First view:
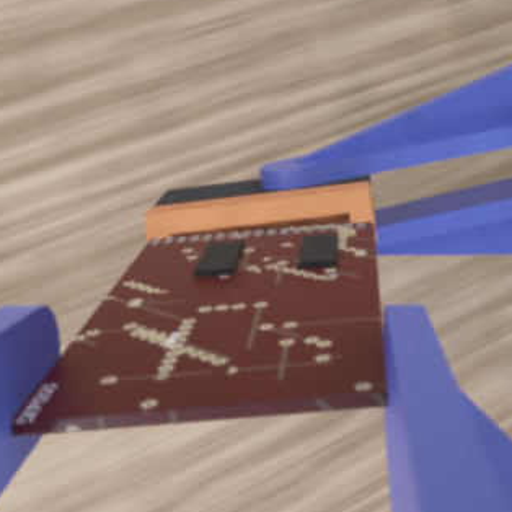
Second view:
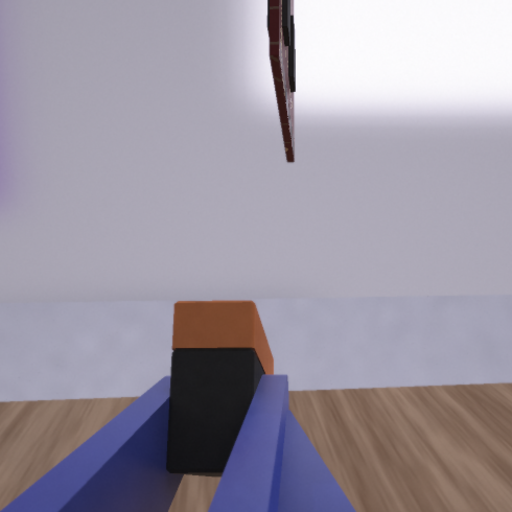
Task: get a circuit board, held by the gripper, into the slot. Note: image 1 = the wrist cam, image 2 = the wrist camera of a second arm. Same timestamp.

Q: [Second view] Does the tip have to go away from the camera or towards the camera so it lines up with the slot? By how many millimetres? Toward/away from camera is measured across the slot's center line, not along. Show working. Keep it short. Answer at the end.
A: The second view: tip at [283, 117], slot at [233, 335]
The first view: tip at [263, 234], slot at [260, 230]
Let g be the gap along the axis, d the offset away from the second view's camera, and s the offset to the right in the second view
s ≈ 8.6 mm
In the second view it looks 40.8 mm out along the axis: 0.97 g - 0.22 d + 0.01 s = 40.8
In the first view it looks 0.6 mm across the axis (right is positive): -0.84 d - 0.54 s = 0.6
Solving: g = 40.6 mm, d = -6.2 mm
=> away, 6.2 mm

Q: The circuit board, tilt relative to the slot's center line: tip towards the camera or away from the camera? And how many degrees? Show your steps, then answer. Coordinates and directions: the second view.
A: Tip at [283, 117]
20 mm back along its center line: [283, 26]
If it were straight, that would be at [283, 26]
The difference has a component of 0.0 px away from the camera
At about 3.55 px/mm, that's 0.0 / 3.55 = 0.0 mm
Its tail end leans asin(0.0 / 20) = 0° that way
=> 0°

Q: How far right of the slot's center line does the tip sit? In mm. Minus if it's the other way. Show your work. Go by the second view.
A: Tip at [283, 117], slot at [233, 335]
Gap along the axis ≈ 40.4 mm
Pushed straight in, it lands at [283, 327]
Its miss has a component of 49.6 px right
Scale that way ≈ 5.79 px/mm
Offset = 49.6 / 5.79 = 8.6 mm
=> 8.6

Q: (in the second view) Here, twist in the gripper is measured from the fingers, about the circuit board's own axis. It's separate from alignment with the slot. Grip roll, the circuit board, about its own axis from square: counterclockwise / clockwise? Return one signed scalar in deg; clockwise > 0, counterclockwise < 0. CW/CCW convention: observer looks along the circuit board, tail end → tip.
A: -5

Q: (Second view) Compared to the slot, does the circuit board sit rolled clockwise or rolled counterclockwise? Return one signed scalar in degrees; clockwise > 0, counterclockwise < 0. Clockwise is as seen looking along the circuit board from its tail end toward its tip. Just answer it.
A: 2

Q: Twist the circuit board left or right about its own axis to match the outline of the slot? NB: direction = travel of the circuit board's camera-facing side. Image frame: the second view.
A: right

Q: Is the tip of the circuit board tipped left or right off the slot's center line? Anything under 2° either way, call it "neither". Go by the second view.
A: neither

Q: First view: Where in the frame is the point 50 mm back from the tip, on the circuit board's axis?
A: [222, 350]

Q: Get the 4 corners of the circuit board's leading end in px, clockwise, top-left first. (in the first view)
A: [151, 238], [373, 220], [374, 230], [152, 248]

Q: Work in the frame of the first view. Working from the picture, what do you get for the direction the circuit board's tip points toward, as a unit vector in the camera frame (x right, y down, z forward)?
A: [-0.02, -0.21, 0.98]

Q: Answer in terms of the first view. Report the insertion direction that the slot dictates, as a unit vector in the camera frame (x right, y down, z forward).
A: [-0.02, -0.21, 0.98]

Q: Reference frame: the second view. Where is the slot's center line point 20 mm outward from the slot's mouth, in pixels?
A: [235, 230]

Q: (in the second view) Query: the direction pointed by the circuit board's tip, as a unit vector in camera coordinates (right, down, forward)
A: [0.01, 0.96, -0.27]

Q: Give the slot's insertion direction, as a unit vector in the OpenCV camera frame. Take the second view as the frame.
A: [0.01, 0.96, -0.27]

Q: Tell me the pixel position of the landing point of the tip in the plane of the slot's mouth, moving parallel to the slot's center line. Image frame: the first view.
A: [281, 182]

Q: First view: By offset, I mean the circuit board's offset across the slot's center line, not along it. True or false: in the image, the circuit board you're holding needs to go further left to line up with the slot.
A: True

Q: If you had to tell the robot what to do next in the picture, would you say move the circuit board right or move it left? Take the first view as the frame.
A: I'd say move it left.
